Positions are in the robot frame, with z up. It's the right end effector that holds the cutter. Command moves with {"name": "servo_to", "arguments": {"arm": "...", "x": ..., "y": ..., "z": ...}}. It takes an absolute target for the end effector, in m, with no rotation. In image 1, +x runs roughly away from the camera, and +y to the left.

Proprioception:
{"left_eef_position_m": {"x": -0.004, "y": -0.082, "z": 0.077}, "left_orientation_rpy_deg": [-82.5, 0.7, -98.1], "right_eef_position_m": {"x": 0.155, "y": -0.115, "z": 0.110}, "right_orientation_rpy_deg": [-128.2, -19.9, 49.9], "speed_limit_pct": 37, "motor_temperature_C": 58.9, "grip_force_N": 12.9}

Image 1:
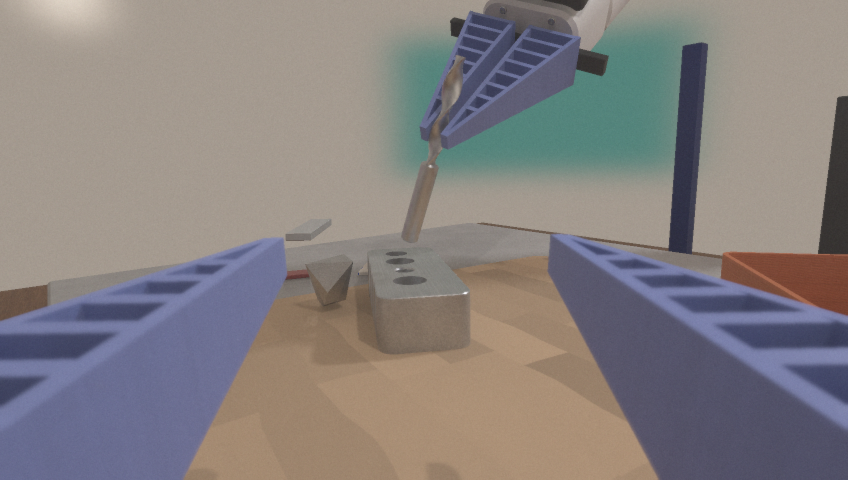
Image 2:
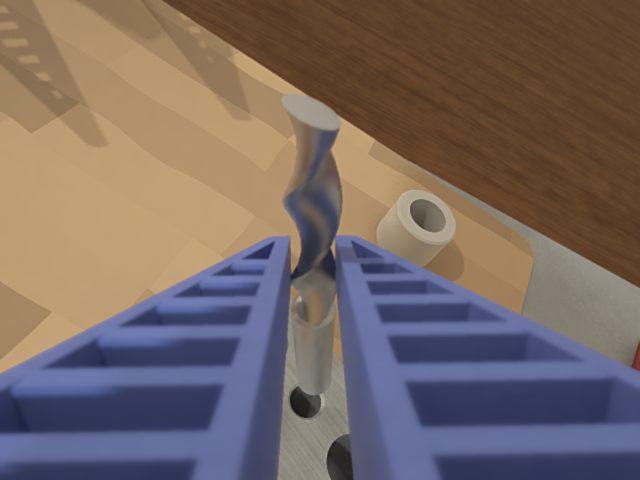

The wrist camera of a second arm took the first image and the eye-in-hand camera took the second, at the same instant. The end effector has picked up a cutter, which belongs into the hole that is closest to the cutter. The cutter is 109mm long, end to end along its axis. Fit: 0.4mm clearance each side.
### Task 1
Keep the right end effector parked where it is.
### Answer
{"name": "servo_to", "arguments": {"arm": "right", "x": 0.155, "y": -0.115, "z": 0.110}}

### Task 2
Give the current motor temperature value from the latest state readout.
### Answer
58.9 C
